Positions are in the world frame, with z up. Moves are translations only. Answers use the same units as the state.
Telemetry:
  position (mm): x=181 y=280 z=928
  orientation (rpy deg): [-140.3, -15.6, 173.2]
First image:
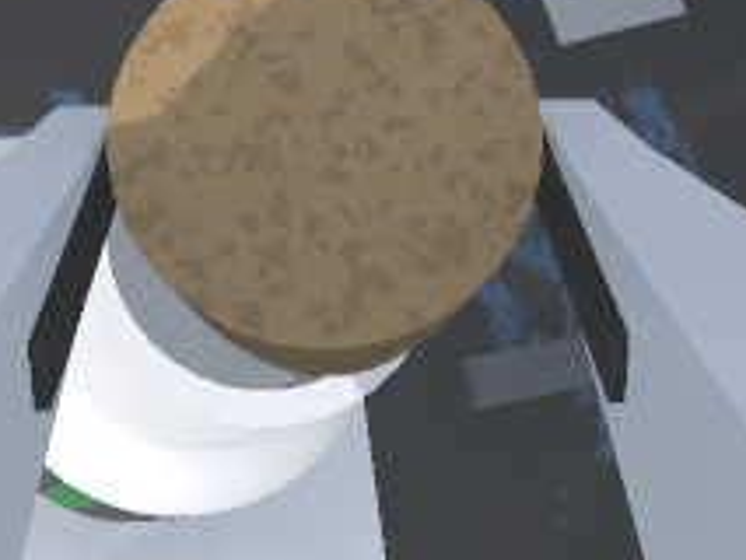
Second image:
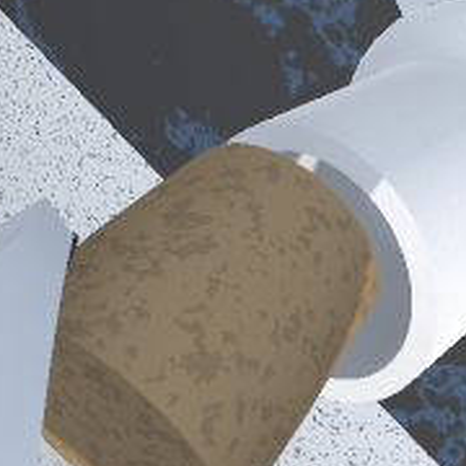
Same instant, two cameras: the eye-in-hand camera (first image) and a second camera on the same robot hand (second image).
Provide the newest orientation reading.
[-140.3, -15.6, 173.2]
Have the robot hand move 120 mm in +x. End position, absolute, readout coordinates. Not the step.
x=301 y=280 z=928
